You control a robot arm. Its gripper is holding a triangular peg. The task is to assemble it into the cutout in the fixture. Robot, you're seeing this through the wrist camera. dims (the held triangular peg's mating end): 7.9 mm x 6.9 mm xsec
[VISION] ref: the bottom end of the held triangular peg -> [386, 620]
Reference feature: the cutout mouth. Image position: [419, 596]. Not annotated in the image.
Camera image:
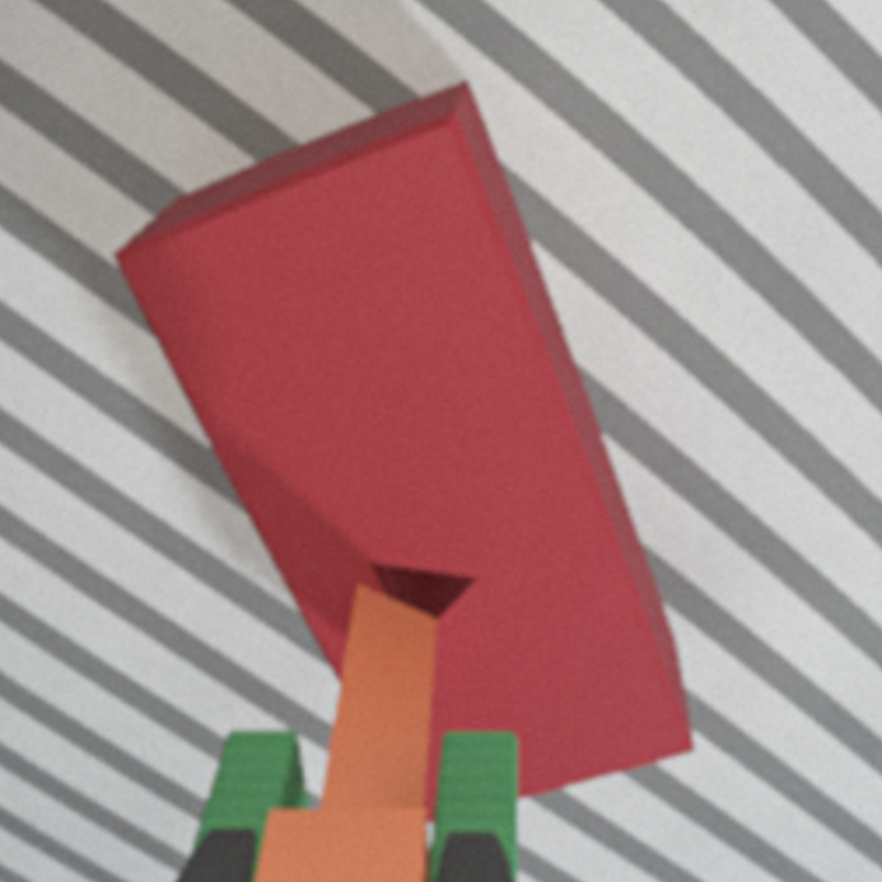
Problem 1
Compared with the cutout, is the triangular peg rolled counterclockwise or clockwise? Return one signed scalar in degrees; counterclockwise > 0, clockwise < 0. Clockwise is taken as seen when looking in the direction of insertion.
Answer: -20
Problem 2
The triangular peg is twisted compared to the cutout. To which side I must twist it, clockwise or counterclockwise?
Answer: Counterclockwise
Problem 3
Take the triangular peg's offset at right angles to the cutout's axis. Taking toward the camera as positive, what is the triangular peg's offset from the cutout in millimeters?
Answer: -3.0 mm
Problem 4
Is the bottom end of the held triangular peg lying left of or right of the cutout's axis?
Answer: left
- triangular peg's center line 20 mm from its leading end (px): [368, 761]
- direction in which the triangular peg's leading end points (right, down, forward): [-0.05, -0.59, 0.81]
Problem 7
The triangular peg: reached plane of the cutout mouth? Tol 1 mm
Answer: yes
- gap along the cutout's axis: 0.3 mm
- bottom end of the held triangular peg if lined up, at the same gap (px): [419, 598]
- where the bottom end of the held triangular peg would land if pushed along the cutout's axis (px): [387, 618]
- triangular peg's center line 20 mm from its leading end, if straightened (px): [361, 762]
